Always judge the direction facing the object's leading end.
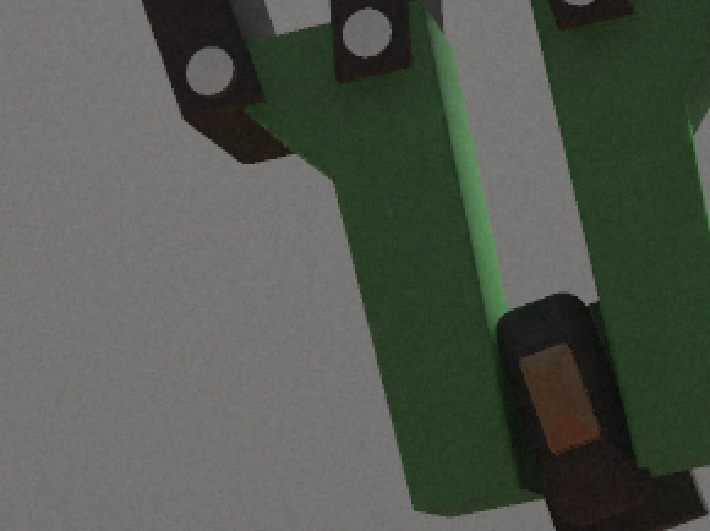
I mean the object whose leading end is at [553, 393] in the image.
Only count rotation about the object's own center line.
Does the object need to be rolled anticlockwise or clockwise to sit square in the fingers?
Clockwise

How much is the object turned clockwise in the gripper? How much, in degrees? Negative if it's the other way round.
-8.2
